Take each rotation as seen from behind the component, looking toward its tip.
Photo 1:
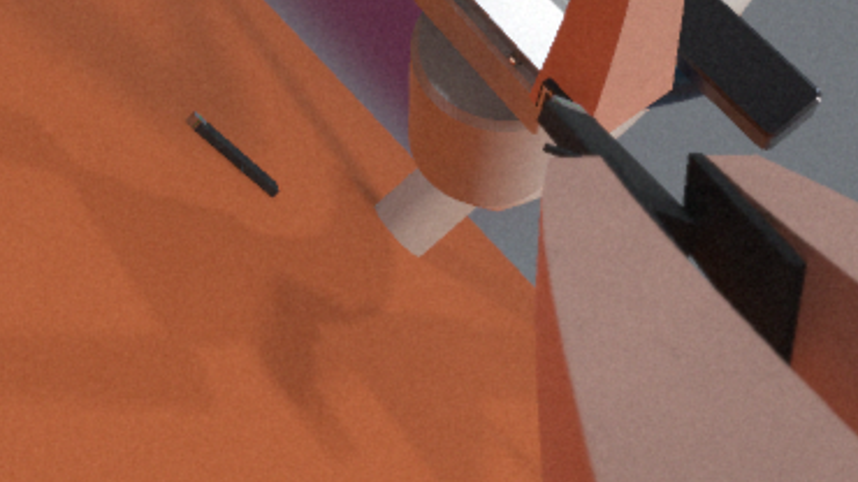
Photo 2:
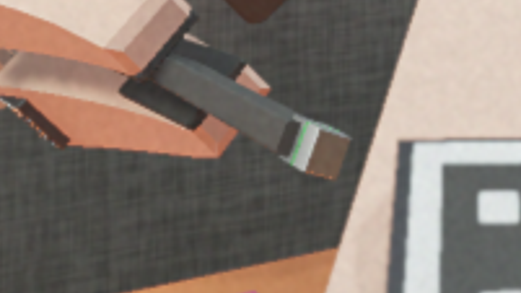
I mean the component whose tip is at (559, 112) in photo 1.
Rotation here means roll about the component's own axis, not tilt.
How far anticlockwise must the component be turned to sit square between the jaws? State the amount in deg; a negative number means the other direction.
22.1
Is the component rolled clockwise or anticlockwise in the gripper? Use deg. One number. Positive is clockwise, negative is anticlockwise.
22.1
